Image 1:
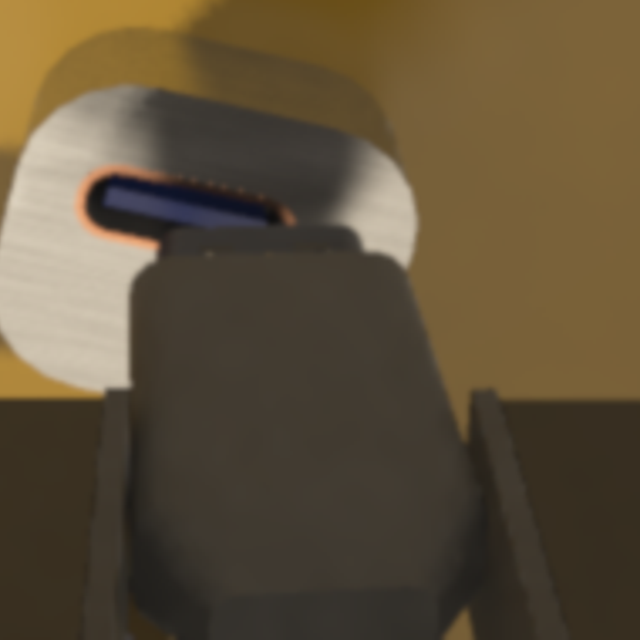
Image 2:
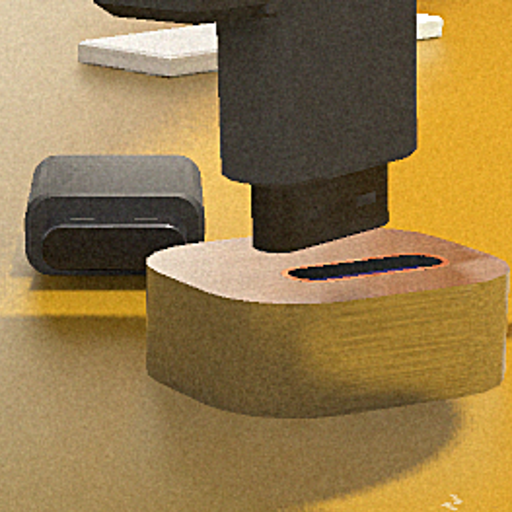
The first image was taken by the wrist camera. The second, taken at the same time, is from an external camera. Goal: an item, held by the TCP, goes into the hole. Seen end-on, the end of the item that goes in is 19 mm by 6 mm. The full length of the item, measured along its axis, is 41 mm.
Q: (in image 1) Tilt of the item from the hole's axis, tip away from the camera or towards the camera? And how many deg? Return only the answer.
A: 1 degree towards
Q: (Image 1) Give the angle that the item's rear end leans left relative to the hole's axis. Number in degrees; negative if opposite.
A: -3
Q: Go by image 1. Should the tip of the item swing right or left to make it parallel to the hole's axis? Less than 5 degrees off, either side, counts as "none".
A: none
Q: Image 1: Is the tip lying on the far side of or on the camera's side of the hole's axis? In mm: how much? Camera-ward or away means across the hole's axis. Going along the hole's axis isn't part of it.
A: 1.0 mm to the far side
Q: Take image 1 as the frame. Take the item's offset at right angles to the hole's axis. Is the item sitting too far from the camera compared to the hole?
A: Yes
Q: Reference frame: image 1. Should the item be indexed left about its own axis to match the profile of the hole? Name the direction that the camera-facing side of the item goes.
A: no
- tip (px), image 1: [259, 252]
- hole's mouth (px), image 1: [185, 218]
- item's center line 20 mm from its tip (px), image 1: [285, 403]
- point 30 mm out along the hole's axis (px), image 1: [184, 443]
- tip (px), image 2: [321, 235]
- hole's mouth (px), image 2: [365, 267]
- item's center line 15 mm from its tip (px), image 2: [318, 102]
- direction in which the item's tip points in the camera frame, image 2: [0.06, 0.93, 0.35]
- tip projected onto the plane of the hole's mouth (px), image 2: [320, 275]
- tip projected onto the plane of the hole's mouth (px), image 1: [257, 224]
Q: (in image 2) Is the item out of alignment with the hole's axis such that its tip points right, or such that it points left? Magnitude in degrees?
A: 2 degrees right
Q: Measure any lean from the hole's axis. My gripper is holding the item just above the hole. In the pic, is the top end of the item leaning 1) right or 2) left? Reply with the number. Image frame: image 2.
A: 2
